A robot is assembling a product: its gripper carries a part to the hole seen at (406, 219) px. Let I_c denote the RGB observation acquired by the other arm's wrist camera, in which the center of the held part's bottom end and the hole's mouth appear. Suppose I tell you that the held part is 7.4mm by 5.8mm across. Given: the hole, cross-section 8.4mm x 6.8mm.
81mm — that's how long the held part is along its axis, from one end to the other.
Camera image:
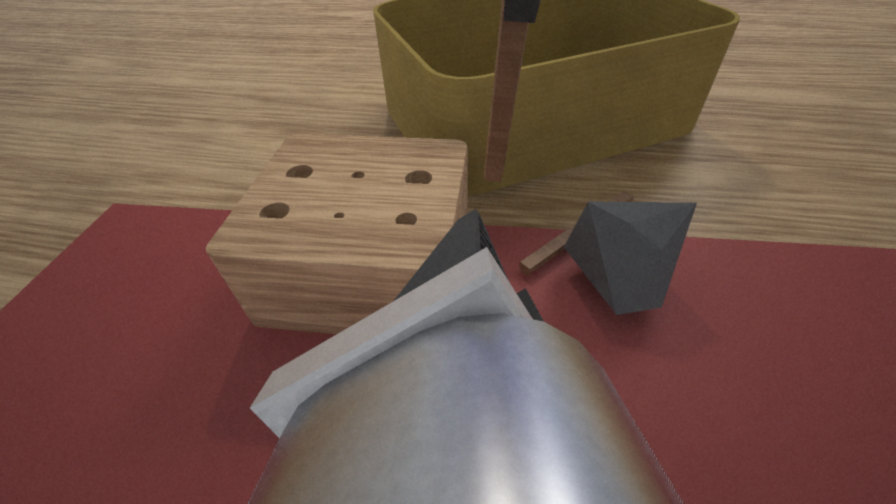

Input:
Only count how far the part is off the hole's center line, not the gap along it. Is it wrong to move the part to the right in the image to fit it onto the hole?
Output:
Yes
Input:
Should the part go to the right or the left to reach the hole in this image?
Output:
The left
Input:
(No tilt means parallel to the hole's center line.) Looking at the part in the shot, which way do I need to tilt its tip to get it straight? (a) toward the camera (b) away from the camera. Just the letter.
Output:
a
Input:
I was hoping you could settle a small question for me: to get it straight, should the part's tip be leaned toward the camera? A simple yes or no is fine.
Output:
Yes
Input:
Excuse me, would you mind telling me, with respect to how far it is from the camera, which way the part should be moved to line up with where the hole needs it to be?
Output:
Nearer the camera
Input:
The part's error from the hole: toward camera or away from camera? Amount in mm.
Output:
Away from camera, 14 mm.
